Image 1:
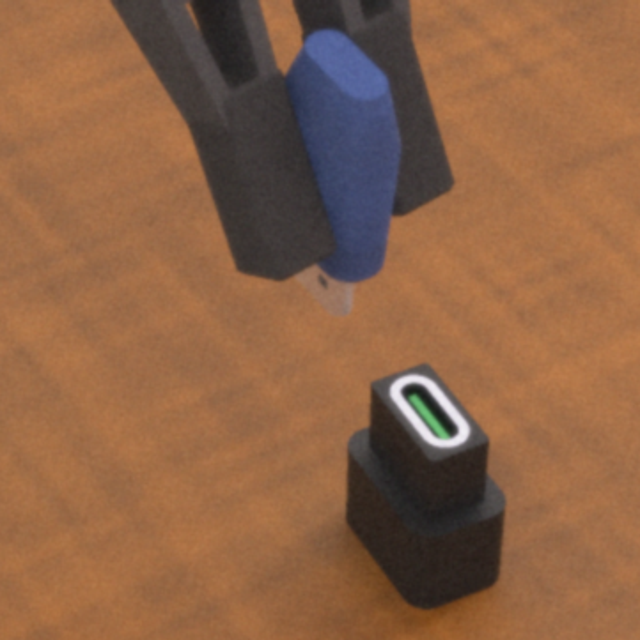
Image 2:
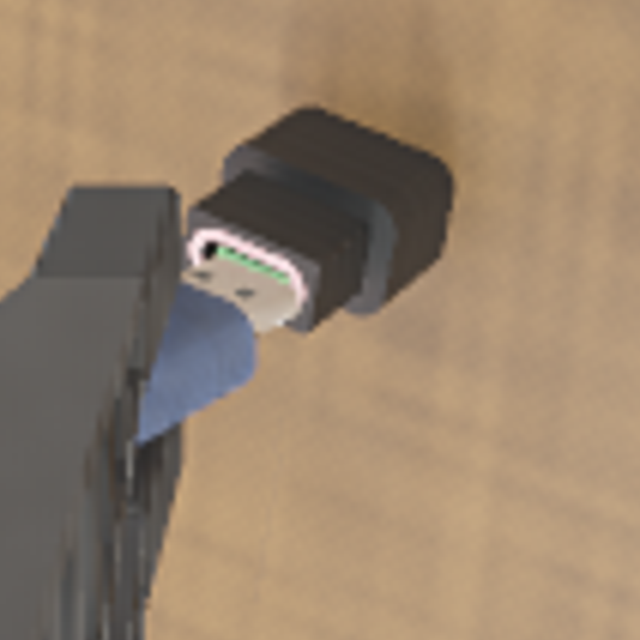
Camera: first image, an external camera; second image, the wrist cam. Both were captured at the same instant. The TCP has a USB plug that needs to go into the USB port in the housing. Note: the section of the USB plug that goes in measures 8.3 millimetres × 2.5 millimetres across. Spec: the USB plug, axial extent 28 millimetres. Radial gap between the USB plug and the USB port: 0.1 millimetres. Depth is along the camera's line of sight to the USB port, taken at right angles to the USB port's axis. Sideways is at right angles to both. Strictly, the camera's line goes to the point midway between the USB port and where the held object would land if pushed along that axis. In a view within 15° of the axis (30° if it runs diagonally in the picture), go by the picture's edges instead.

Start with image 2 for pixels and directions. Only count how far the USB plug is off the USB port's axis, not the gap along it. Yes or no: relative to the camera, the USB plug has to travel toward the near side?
No
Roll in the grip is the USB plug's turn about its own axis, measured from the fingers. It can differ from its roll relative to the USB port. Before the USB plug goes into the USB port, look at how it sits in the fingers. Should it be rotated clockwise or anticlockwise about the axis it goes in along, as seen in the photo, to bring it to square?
It should be rotated anticlockwise.
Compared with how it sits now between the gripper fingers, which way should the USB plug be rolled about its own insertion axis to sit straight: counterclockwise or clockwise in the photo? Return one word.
counterclockwise
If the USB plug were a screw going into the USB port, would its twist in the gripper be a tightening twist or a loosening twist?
It would be a tightening twist of 2.9 degrees.
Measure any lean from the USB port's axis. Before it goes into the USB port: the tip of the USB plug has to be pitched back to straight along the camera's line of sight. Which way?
Away from the lens
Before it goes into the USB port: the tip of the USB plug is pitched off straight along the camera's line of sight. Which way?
Toward the lens
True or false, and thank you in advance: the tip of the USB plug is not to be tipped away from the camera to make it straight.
False
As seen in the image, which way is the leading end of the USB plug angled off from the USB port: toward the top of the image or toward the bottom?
bottom
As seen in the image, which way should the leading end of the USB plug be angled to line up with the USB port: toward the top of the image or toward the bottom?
top
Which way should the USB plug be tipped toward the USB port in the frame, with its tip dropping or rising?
rising
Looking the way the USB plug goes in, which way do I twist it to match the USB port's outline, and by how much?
Clockwise, 8.2°
